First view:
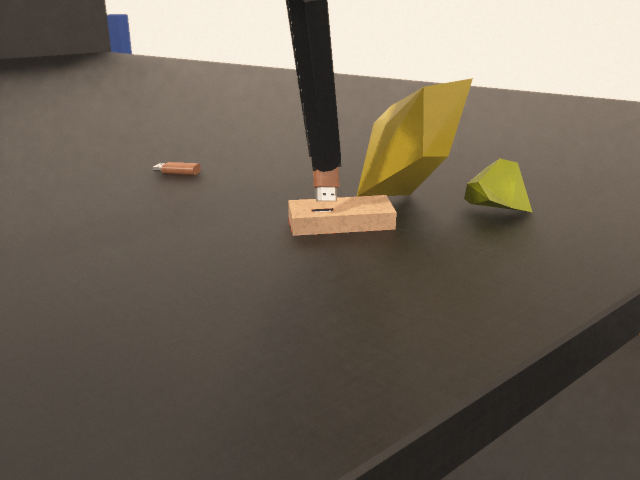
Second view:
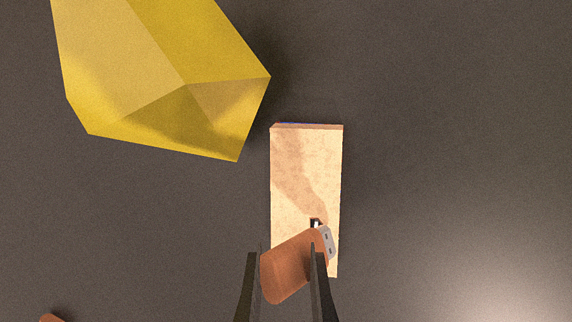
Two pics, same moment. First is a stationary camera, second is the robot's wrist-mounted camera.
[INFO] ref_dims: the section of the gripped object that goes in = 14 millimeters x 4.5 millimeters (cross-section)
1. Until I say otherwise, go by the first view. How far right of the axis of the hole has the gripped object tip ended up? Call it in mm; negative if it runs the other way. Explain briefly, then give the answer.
Leading end at (327, 201), hole at (322, 210)
Gap along the axis ≈ 9.0 mm
Pushed straight in, it lands at (327, 214)
Its miss has a component of 4.3 px right
Scale that way ≈ 1.53 px/mm
Offset = 4.3 / 1.53 = 2.8 mm
Answer: 2.8

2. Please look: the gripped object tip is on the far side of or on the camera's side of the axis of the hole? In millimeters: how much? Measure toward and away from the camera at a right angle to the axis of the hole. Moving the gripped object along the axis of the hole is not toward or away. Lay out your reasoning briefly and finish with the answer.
The first view: leading end at (327, 201), hole at (322, 210)
The second view: leading end at (329, 240), hole at (315, 234)
Let g be the gap along the axis, d the offset away from the first view's camera, and s the offset to the right in the first view
s ≈ 2.8 mm
In the first view it looks 5.8 mm out along the axis: 0.92 g + 0.4 d = 5.8
In the second view it looks 6.1 mm across the axis (right is positive): -1.0 d = 6.1
Solving: g = 9.0 mm, d = -6.1 mm
Answer: 6.1 mm to the camera's side

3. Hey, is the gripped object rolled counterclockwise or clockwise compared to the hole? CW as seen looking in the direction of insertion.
Counterclockwise

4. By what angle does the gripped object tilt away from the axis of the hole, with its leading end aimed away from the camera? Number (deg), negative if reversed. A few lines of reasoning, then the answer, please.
If it were straight, the gripped object would be seen about 67° from end-on
It's seen about 96° from end-on
Its back end leans 96 - 67 = 29° away from the camera, so its leading end points towards the camera
Answer: -29
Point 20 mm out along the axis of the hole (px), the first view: (322, 181)
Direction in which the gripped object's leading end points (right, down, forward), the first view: [0.04, 1.00, -0.05]
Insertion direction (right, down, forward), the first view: [0.00, 0.90, 0.44]
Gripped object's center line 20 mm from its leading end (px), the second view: (301, 258)
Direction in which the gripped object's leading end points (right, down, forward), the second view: [0.62, -0.18, 0.77]
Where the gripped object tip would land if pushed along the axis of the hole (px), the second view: (330, 231)
